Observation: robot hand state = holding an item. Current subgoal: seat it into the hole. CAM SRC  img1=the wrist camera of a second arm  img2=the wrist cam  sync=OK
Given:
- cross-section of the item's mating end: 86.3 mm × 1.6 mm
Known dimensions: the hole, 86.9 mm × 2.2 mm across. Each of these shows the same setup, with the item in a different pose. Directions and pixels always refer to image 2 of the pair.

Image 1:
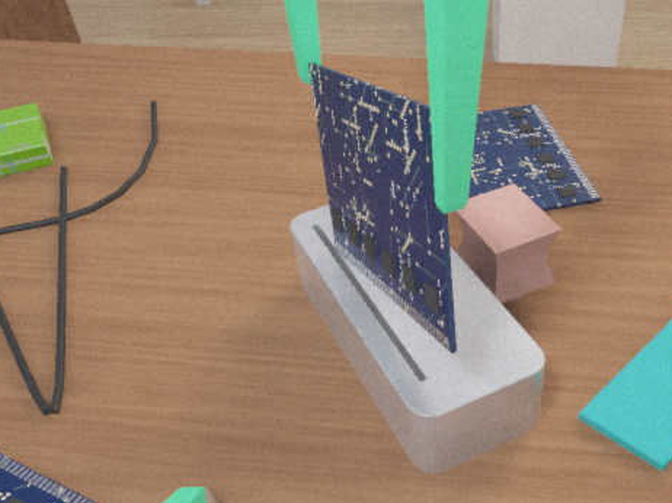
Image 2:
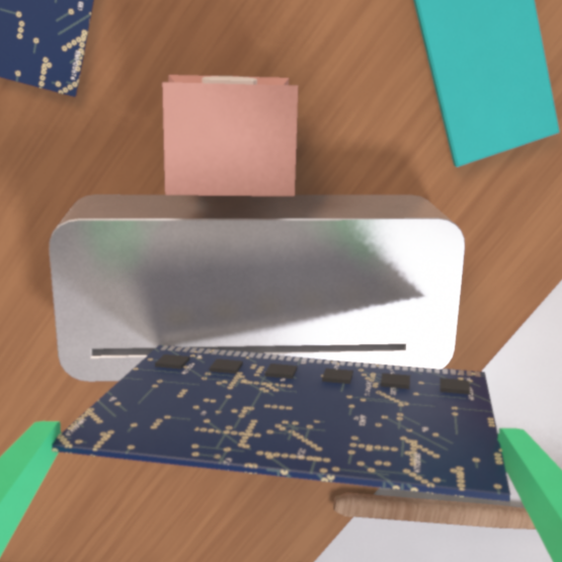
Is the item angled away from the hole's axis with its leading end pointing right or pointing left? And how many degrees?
Right, 14°
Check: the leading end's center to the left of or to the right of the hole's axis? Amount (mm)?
Right, 16.5 mm
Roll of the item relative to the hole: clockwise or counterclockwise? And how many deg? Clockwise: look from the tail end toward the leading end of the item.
0°
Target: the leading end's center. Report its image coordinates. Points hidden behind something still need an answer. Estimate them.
[316, 360]
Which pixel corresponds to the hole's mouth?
[251, 350]
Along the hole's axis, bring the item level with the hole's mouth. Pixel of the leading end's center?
[311, 341]
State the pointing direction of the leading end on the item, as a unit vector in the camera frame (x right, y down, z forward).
[0.17, -0.23, 0.96]

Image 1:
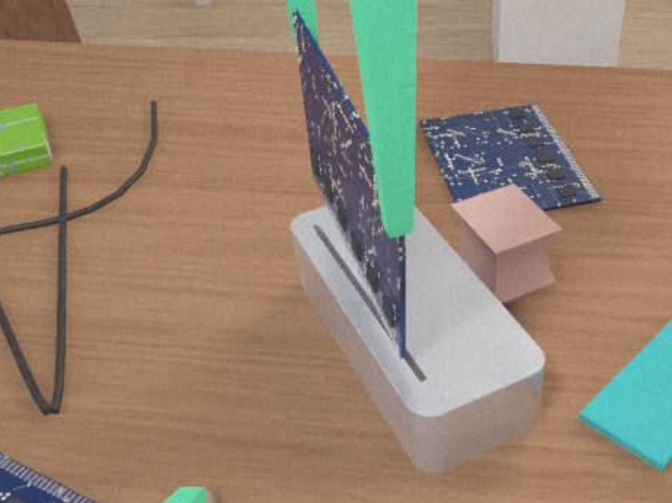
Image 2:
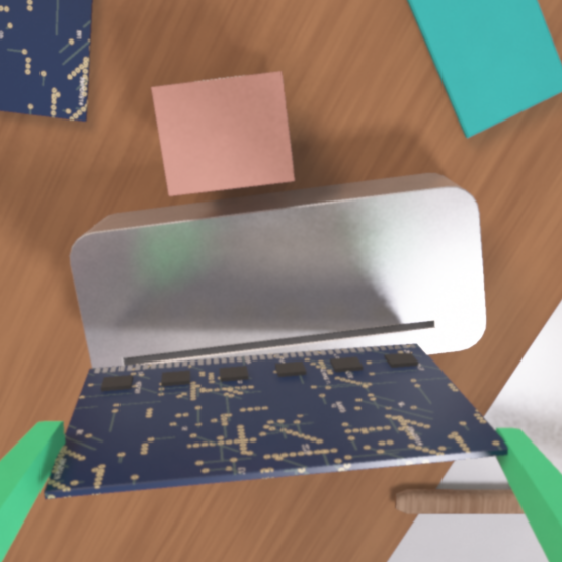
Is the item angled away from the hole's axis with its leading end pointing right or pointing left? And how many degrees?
Left, 7°
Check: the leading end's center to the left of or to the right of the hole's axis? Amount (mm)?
Left, 5.3 mm
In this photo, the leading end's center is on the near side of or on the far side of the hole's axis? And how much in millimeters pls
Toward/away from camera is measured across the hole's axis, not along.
Far side, 0.5 mm
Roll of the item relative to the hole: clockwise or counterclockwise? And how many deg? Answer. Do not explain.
Clockwise, 5°
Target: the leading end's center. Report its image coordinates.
[257, 357]
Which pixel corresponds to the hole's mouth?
[278, 343]
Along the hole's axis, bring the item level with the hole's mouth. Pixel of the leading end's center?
[258, 343]
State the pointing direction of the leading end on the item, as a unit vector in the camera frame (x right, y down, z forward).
[-0.13, -0.24, 0.96]

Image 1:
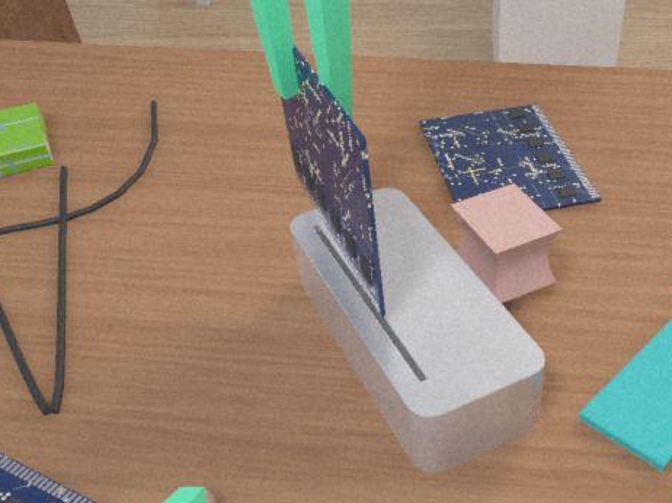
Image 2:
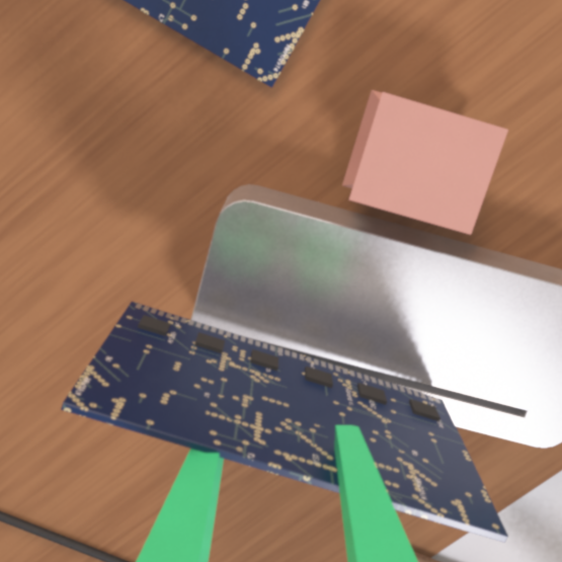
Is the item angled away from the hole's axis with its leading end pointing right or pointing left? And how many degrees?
0°
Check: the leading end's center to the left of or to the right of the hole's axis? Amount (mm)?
Left, 22.1 mm
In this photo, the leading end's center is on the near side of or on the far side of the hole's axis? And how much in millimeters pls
Near side, 12.1 mm
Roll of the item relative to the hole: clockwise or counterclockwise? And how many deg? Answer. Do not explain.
Clockwise, 3°
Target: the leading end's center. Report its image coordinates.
[289, 353]
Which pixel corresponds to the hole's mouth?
[376, 375]
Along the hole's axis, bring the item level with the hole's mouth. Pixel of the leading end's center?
[289, 347]
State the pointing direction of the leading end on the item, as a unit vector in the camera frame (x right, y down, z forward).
[-0.01, -0.27, 0.96]
